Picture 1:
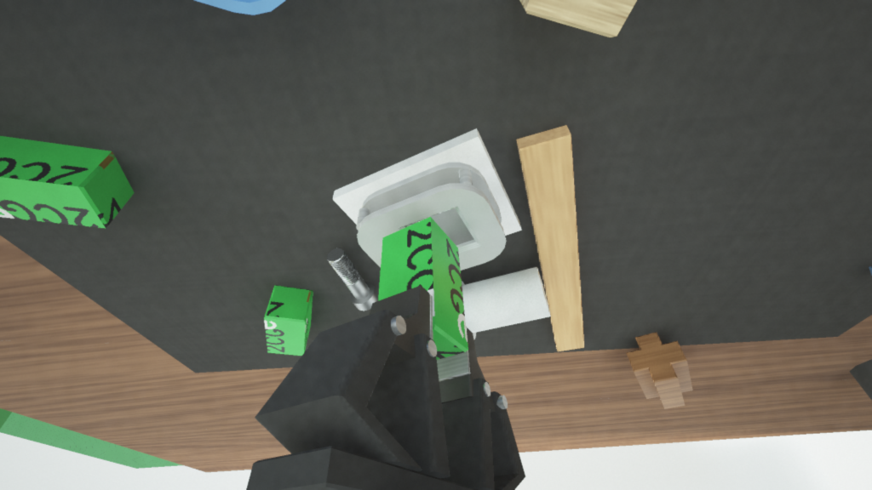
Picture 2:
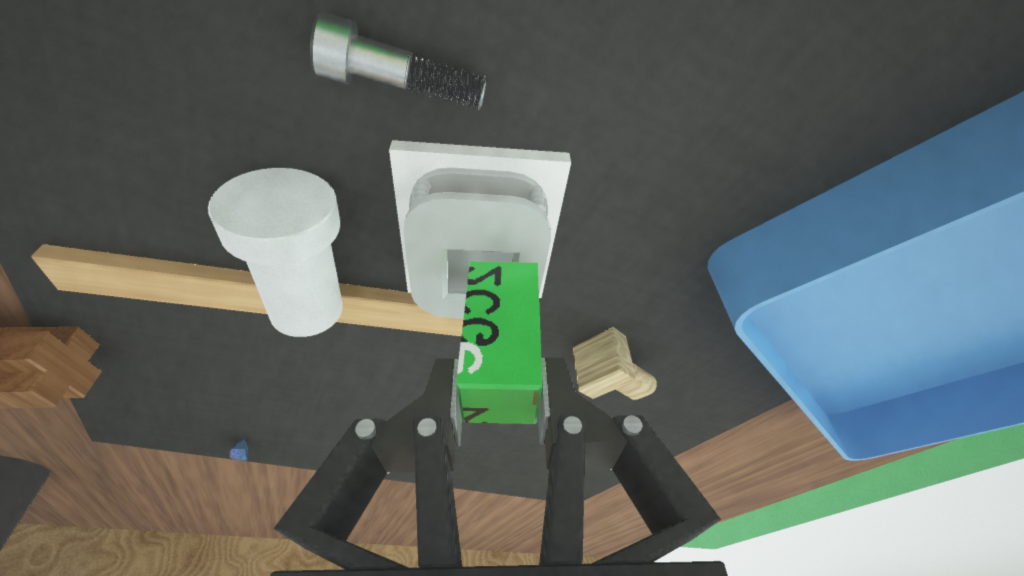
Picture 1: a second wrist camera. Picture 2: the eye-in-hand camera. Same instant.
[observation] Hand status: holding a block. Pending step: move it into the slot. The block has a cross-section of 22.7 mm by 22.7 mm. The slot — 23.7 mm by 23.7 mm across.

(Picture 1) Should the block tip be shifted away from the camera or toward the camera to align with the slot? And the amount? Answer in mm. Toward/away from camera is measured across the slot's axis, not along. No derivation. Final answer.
Away, 5.5 mm

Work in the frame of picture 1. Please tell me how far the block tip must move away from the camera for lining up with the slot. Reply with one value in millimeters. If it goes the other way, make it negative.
5.5

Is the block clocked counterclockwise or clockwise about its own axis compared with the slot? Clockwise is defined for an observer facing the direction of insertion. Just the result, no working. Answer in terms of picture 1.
Counterclockwise

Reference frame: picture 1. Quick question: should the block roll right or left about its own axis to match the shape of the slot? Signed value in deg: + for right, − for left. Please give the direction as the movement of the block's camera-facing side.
4

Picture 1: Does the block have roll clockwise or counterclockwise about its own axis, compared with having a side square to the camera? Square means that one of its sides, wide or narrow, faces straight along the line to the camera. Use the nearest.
Counterclockwise

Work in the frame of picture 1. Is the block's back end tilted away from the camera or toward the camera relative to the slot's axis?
Away

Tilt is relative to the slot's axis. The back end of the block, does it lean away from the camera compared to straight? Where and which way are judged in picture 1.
Yes

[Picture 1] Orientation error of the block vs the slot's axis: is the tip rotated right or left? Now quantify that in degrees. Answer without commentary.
Left, 1 degree

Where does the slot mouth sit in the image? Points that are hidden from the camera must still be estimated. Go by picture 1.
[441, 237]

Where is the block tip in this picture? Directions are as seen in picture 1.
[421, 241]

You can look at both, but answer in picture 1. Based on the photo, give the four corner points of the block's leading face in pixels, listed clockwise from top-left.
[386, 236], [429, 217], [455, 245], [413, 261]

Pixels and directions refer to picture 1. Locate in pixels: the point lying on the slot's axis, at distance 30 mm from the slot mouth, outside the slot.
[443, 294]

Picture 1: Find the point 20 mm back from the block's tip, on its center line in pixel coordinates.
[421, 280]

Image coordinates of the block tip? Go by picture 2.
[503, 282]

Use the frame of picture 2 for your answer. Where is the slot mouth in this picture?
[479, 277]

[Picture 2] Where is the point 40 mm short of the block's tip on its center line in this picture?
[500, 383]

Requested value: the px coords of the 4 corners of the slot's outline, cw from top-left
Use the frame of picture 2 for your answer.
[446, 252], [513, 256], [508, 299], [447, 296]

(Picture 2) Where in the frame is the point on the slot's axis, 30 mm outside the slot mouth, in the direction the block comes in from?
[476, 344]

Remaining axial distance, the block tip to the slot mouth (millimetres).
7.0 mm

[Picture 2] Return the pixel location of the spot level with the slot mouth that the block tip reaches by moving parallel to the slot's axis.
[503, 268]

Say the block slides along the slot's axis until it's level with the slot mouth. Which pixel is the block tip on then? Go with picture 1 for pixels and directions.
[421, 229]

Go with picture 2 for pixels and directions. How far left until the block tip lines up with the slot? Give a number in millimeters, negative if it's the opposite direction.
8.9

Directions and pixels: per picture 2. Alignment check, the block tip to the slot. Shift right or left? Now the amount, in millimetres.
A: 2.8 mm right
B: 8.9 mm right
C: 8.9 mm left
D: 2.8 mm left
C

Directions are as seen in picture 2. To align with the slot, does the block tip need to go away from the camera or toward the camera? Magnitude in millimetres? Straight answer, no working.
Away, 5.0 mm
